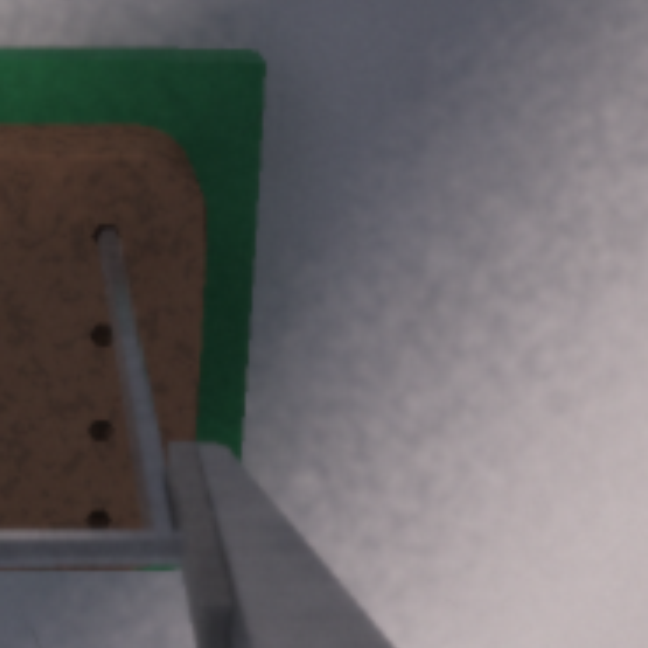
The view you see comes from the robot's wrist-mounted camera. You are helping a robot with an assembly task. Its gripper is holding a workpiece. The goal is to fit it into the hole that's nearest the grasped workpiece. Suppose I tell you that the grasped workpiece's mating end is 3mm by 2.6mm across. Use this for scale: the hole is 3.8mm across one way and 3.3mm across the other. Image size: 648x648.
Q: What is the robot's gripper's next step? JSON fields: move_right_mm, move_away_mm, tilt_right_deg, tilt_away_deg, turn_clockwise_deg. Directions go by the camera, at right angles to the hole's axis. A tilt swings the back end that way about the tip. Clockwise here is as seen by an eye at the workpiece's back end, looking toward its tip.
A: {"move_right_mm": -0.3, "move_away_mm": -0.1, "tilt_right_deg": 0, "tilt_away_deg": 0, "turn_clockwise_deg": 0}
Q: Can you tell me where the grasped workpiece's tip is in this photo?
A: (108, 239)
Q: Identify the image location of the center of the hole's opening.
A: (106, 235)
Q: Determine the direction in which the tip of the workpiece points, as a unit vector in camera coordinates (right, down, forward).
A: [-0.03, -0.48, 0.88]
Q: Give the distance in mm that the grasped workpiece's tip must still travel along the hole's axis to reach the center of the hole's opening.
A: 1 mm
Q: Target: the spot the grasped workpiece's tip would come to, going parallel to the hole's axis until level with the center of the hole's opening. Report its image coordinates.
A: (108, 235)
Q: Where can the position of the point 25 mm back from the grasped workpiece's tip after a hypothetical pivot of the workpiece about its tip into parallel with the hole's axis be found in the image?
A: (121, 310)
